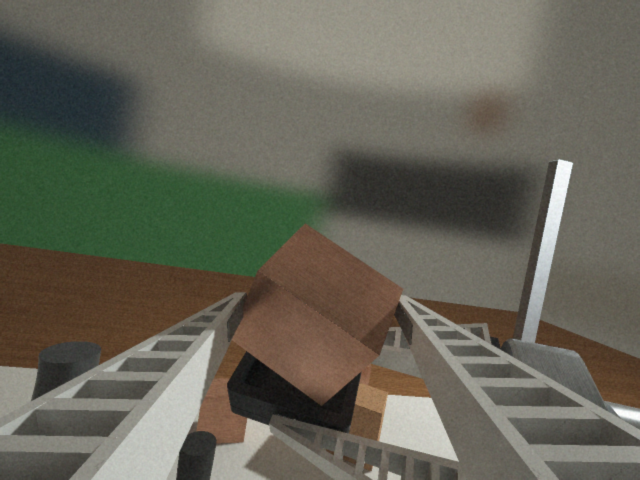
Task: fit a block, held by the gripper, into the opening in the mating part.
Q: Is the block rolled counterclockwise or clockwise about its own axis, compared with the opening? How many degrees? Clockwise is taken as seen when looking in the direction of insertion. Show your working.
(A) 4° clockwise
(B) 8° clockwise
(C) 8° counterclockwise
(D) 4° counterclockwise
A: Across its leading end, its midline runs from [253, 312] to [337, 372]
Matched to the opening, that would run from [249, 317] to [339, 366]
So it's rolled about 8° clockwise
Final answer: B

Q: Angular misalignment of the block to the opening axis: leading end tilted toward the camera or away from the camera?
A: away

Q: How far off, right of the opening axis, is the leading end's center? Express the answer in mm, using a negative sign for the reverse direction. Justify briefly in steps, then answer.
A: Leading end at [294, 342], opening at [301, 364]
Gap along the axis ≈ 21.5 mm
Pushed straight in, it lands at [294, 366]
Its miss has a component of 7.0 px left
Scale that way ≈ 1.69 px/mm
Offset = 7.0 / 1.69 = 4.1 mm
Final answer: -4.1

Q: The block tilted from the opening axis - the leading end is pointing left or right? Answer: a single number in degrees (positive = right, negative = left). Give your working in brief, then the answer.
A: Leading end at [294, 342]
50 mm back along its center line: [329, 291]
If it were straight, that would be at [295, 270]
The difference has a component of 33.7 px right
At about 2.18 px/mm, that's 33.7 / 2.18 = 15.5 mm
Its back end leans asin(15.5 / 50) = 18° that way, so its leading end points left
Final answer: -18

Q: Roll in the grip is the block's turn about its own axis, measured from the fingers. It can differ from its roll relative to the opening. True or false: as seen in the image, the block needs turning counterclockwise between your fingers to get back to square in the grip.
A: True

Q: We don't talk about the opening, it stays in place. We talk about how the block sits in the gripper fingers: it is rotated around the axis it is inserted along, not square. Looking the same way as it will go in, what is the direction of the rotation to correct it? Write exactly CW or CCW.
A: CCW
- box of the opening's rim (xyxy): [239, 326, 356, 414]
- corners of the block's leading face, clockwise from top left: [272, 290], [350, 344], [321, 406], [230, 339]
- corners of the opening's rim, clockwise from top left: [270, 326], [356, 350], [340, 414], [239, 381]
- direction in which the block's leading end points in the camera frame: [-0.37, 0.67, 0.65]
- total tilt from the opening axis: 22°
